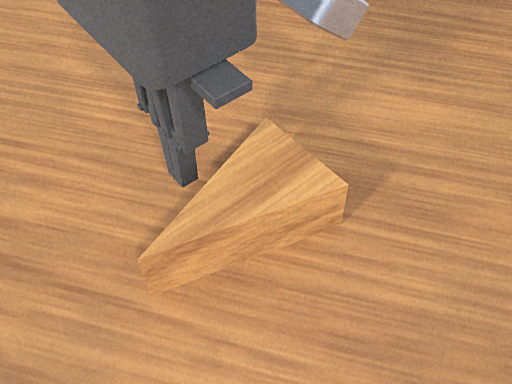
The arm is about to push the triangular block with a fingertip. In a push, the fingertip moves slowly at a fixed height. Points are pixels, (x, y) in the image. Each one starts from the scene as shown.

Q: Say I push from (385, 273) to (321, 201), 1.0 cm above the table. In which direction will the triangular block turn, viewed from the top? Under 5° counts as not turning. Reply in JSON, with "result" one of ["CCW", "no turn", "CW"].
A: {"result": "CCW"}

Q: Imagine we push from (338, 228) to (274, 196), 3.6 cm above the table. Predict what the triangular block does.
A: It slides, and turns counterclockwise by about 15° (seen from above).

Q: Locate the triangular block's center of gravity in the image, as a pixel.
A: (255, 203)

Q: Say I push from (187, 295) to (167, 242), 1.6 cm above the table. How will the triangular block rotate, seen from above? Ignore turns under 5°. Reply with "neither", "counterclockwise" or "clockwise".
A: clockwise

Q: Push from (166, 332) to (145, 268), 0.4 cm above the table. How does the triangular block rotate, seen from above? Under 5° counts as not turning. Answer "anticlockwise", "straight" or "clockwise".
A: clockwise

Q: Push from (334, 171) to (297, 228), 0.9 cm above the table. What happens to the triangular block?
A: It slides, and turns clockwise by about 15° (seen from above).

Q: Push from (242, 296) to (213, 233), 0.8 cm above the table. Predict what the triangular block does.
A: It slides, and turns clockwise by about 35° (seen from above).
